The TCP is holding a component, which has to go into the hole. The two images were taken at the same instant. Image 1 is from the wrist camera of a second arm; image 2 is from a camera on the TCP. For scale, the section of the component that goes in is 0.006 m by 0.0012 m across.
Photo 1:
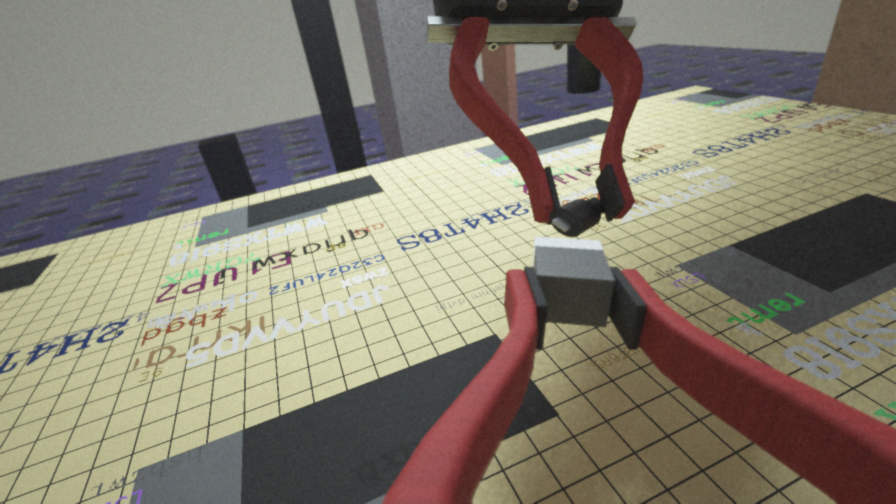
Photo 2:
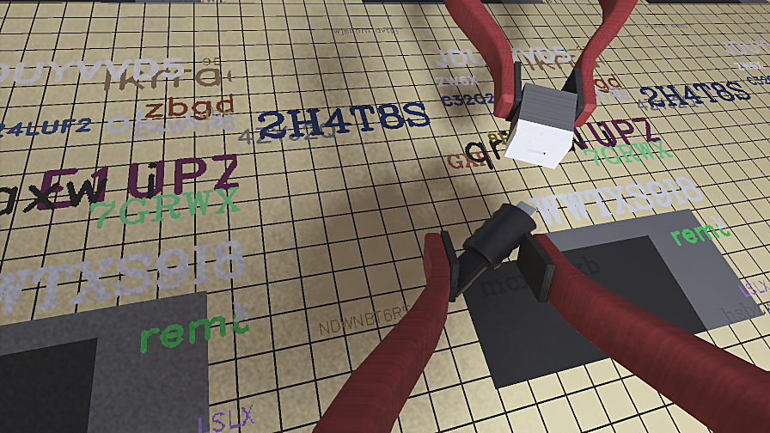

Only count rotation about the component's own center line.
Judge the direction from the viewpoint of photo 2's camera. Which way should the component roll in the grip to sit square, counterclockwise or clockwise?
clockwise
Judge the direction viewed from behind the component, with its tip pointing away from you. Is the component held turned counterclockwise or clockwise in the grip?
counterclockwise
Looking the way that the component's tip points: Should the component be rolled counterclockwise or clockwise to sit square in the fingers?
clockwise
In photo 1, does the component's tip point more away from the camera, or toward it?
toward
